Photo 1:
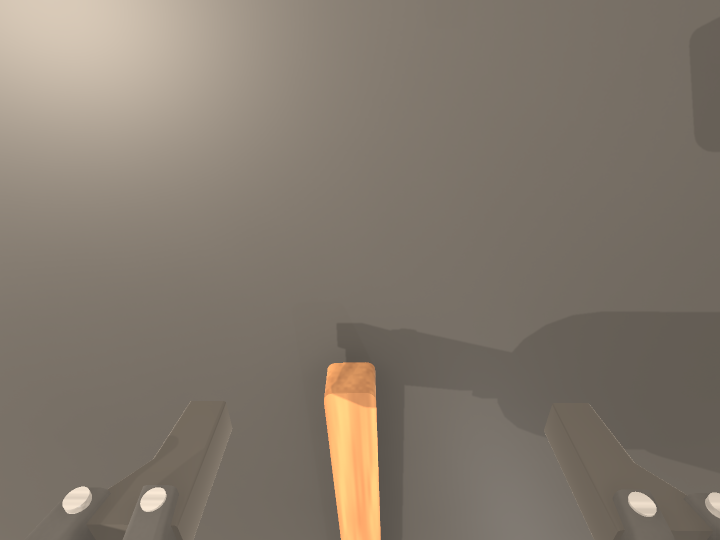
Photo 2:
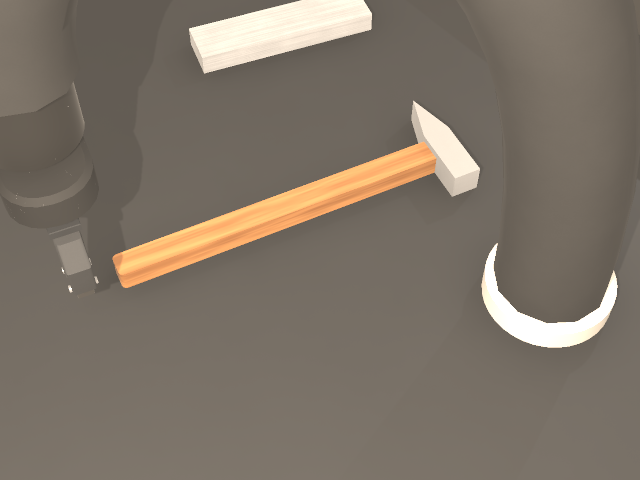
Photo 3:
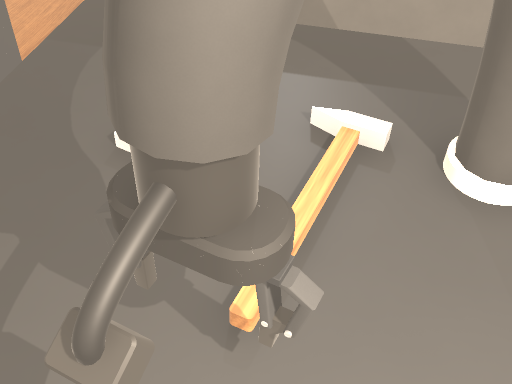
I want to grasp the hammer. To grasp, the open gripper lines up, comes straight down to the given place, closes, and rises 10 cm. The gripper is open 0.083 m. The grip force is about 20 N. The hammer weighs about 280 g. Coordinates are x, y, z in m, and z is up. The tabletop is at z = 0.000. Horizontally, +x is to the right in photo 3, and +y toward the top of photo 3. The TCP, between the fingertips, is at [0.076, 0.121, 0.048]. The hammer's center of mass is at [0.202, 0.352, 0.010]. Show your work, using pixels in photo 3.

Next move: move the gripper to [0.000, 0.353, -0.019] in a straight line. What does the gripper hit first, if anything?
Path of the gripper's tip: [205, 308] to [148, 158]
Height above the table: 0.048 m to -0.019 m
After 0.182 m, a finger hits the table at [195, 206].
Answer: The table
